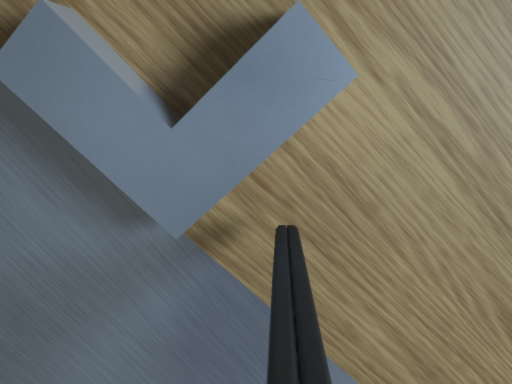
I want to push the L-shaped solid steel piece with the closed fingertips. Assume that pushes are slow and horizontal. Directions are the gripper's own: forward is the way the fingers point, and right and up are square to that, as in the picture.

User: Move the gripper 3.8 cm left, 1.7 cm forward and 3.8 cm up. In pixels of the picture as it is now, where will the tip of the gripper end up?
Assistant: (172, 109)

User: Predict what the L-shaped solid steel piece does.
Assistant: It slides along with almost no turn.

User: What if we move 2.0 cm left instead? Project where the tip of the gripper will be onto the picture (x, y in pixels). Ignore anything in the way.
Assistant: (229, 228)
